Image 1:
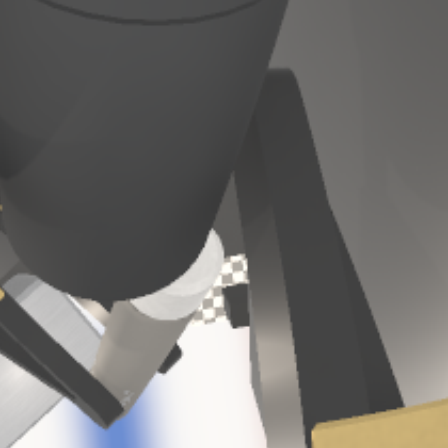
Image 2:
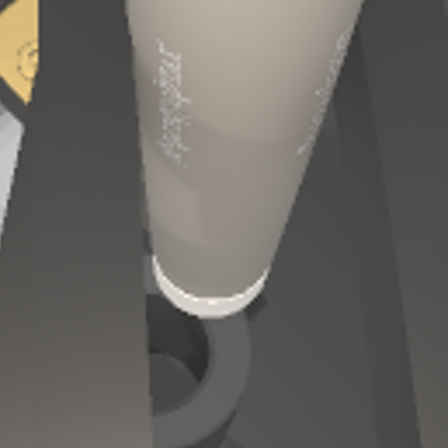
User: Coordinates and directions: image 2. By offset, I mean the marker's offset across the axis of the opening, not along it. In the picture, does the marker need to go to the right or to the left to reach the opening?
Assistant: It needs to go to the left.
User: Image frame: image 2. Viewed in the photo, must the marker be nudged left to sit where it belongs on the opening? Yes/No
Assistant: Yes
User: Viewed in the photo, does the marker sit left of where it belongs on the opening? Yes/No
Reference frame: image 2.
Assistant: No
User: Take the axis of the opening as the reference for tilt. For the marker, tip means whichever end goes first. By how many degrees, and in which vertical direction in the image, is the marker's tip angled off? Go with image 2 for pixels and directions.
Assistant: 3.0° up
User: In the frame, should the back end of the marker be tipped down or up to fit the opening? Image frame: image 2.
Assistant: up
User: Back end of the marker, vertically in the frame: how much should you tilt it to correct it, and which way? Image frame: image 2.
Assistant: 3.0°, up
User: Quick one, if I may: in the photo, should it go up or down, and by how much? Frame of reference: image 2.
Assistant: Down, 6.8 mm
